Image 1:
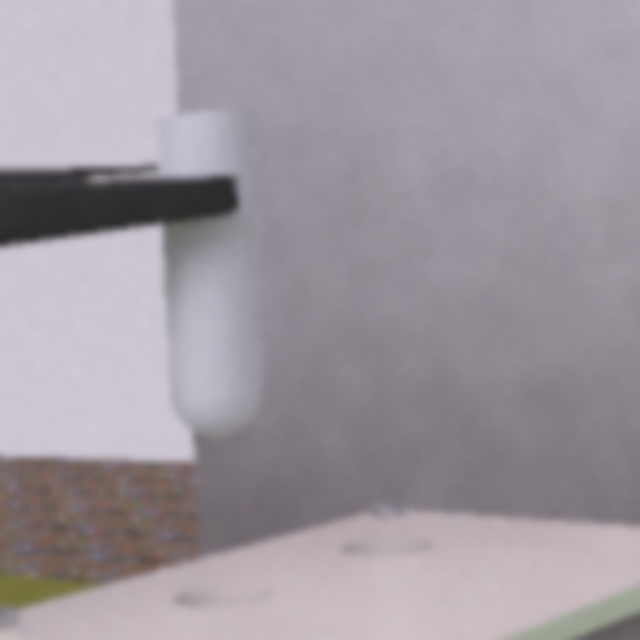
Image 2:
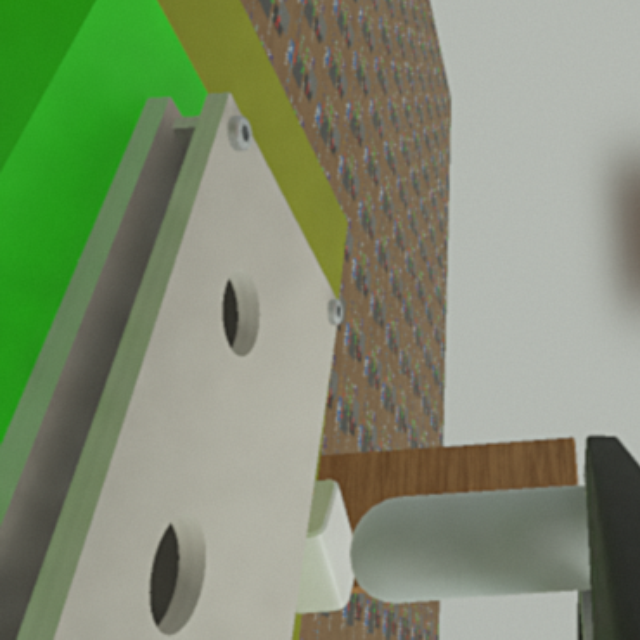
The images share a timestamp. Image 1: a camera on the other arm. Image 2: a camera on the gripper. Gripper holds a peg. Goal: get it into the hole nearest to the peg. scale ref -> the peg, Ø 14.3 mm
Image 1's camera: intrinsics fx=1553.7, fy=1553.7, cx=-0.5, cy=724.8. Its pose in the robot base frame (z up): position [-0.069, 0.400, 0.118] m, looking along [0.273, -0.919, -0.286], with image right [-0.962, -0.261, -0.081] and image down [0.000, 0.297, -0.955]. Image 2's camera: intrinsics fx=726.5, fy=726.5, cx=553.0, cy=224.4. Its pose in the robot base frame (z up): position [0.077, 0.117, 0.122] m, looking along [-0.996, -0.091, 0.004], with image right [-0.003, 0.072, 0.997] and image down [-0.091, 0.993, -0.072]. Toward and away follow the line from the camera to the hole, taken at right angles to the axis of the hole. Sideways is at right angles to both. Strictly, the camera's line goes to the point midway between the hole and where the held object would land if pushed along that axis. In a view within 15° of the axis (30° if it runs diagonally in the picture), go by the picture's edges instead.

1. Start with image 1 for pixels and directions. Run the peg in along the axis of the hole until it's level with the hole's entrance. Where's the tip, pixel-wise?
[224, 595]

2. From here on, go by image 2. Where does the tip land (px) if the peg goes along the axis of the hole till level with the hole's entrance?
[179, 564]

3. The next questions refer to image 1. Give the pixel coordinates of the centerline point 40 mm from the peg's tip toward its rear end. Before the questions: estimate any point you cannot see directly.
[206, 166]

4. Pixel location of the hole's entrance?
[223, 596]

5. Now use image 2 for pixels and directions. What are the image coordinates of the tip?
[352, 551]

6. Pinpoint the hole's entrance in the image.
[179, 572]

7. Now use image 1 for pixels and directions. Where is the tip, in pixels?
[217, 435]

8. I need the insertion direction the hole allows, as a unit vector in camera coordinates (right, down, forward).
[0.08, 0.95, 0.29]

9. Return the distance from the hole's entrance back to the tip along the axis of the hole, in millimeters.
25.7 mm

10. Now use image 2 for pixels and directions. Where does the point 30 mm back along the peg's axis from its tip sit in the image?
[553, 538]

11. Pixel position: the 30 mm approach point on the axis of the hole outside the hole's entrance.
[381, 557]

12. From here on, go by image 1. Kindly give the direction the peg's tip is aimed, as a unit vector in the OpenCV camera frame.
[0.08, 0.95, 0.29]

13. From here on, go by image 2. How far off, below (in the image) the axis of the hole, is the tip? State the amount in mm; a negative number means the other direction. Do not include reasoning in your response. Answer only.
-1.1

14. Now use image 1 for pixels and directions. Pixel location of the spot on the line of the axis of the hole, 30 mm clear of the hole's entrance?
[215, 408]

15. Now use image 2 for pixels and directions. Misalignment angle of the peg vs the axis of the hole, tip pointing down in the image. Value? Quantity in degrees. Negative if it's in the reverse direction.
0
